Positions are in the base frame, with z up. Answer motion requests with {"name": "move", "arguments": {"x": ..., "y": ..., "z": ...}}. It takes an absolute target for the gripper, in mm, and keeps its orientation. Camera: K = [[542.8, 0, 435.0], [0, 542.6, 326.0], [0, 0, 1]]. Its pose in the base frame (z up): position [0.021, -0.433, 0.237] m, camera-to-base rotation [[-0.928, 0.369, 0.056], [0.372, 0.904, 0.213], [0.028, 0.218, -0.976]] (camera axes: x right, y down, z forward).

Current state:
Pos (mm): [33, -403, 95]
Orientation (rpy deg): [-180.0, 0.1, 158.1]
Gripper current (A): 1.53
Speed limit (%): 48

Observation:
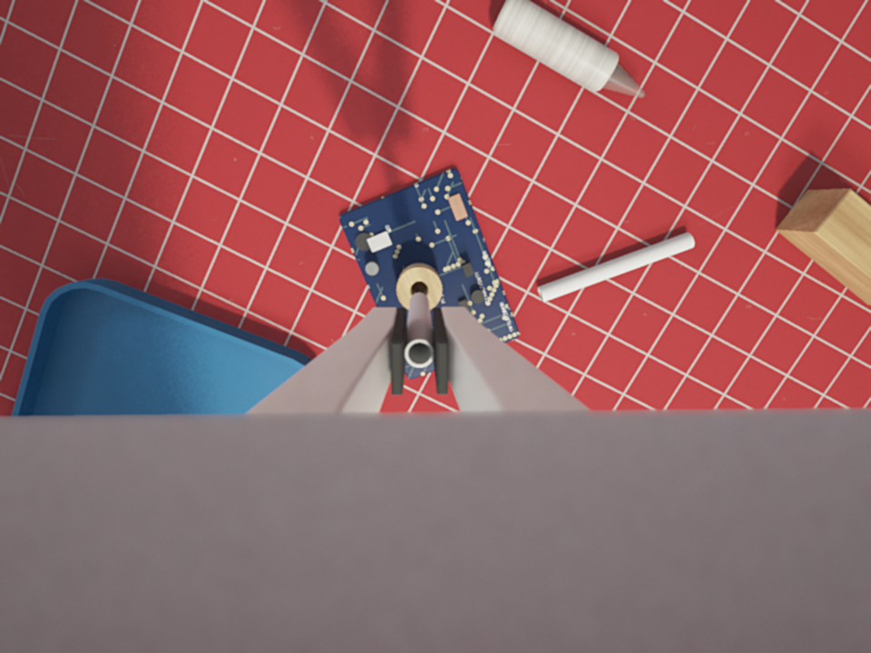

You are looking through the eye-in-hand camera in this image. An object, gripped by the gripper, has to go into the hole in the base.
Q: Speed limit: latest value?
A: 48%
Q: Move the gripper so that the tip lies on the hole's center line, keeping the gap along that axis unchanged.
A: {"name": "move", "arguments": {"x": 33, "y": -403, "z": 95}}
